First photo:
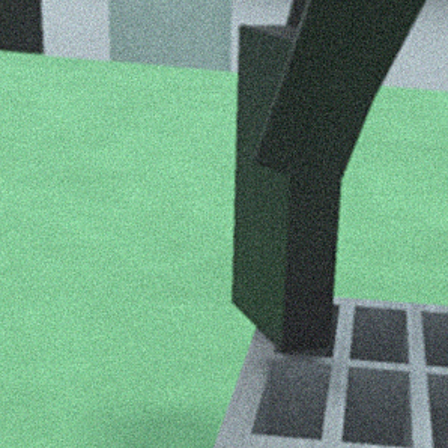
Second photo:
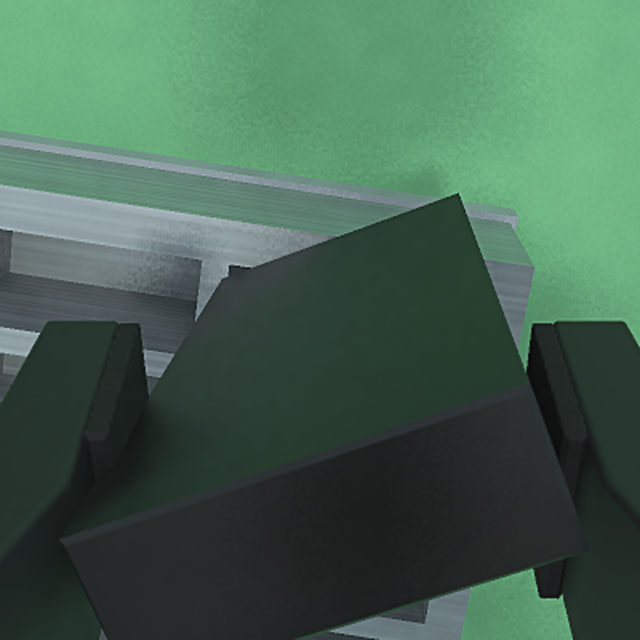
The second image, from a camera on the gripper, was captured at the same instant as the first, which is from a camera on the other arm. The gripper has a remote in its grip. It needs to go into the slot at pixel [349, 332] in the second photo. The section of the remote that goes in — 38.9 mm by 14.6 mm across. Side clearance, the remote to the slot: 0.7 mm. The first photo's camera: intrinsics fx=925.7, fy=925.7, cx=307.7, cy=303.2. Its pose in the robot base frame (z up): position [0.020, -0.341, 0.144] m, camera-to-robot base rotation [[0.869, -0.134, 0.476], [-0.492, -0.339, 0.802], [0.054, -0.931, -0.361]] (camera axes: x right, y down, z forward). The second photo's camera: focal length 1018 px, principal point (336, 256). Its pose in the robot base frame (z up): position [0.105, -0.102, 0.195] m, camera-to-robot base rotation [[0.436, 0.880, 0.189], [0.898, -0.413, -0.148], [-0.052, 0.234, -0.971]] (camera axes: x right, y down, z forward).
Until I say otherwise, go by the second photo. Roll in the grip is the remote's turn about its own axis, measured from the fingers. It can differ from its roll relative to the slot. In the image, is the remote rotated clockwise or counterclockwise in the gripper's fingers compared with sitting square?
counterclockwise

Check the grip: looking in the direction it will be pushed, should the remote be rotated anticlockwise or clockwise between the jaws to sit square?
It should be rotated clockwise between the jaws.

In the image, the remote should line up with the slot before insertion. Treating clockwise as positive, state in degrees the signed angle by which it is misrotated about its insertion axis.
-29°

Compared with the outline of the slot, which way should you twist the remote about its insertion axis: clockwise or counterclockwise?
Twist it clockwise.

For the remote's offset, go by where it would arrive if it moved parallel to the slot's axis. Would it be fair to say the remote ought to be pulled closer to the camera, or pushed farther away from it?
pushed

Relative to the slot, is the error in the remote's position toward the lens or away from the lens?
Toward the lens

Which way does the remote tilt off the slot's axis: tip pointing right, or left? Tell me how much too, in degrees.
0°

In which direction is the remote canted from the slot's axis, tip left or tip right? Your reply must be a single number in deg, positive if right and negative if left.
0

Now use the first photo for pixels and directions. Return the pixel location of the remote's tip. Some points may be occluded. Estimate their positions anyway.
(278, 324)

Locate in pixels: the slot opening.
(309, 327)

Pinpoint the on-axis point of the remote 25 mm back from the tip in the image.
(282, 242)

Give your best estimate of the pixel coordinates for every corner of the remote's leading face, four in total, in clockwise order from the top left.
(233, 304), (275, 299), (328, 347), (282, 353)

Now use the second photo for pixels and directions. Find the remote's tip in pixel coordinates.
(355, 278)

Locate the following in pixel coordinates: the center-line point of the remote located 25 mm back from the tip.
(349, 327)

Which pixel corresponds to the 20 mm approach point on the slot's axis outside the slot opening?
(343, 377)

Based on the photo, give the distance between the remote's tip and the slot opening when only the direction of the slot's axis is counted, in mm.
0.1

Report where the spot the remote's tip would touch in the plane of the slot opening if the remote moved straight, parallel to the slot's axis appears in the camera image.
(355, 278)

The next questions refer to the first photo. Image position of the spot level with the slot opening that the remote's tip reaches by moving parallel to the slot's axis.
(278, 325)

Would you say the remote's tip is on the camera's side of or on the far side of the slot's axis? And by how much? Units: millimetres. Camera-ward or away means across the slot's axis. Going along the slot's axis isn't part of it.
0.3 mm to the far side
